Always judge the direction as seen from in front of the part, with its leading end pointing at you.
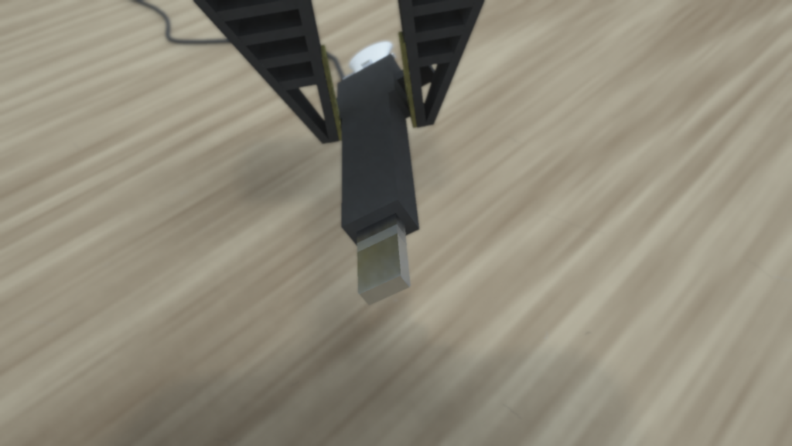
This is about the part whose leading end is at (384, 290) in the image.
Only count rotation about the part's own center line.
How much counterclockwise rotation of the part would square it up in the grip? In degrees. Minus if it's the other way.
-22
